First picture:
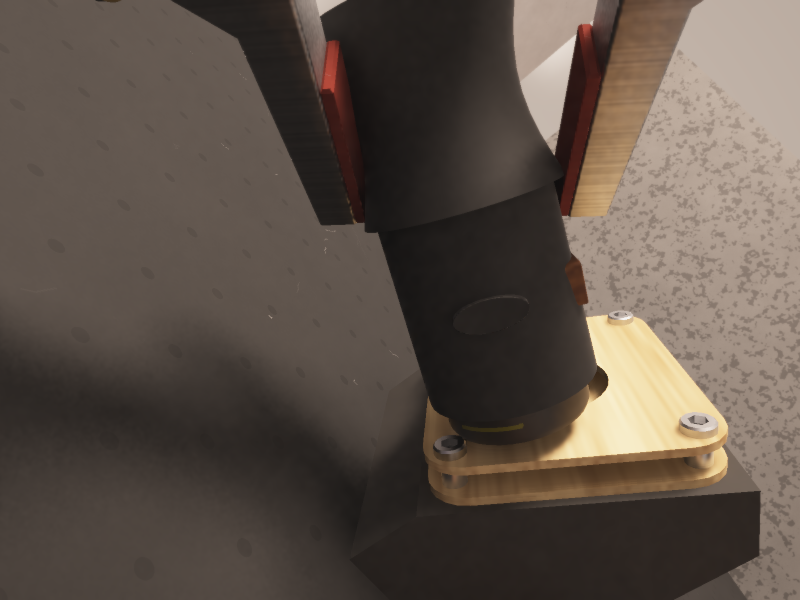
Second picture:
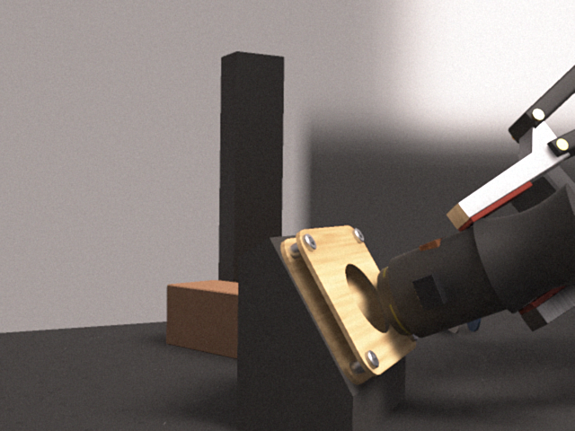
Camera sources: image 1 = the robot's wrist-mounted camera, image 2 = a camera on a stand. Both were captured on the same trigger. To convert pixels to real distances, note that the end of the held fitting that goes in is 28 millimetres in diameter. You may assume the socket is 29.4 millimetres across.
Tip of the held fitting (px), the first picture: (519, 409)
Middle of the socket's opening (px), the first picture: (539, 381)
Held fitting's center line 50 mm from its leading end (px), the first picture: (451, 162)
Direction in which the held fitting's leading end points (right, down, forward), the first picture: [0.29, 0.93, 0.22]
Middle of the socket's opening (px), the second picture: (367, 297)
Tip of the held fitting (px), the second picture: (393, 302)
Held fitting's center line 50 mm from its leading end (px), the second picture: (514, 258)
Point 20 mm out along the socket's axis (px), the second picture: (412, 272)
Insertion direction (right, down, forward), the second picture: [-0.80, 0.50, 0.34]
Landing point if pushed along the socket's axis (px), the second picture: (387, 306)
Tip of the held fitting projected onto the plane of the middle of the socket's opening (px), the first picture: (520, 422)
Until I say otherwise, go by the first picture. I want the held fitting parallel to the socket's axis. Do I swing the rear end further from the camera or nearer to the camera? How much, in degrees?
Nearer, 3 degrees
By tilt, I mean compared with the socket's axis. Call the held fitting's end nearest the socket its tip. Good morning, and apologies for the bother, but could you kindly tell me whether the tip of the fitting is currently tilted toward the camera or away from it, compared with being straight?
Toward
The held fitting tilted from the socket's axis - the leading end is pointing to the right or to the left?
Right
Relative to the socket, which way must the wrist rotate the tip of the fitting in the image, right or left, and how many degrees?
Left, 8 degrees
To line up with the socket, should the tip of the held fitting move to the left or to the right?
Right
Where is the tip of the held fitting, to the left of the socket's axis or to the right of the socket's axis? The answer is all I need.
Left
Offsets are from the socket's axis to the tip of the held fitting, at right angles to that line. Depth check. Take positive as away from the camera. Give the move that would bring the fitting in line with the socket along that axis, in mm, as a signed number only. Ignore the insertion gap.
+17
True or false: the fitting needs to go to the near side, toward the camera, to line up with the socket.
False
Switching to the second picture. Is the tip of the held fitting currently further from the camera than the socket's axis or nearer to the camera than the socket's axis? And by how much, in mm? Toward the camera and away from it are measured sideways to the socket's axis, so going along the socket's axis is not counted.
Further, 17 mm
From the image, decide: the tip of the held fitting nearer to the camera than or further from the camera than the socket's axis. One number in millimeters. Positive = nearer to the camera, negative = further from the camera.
-17
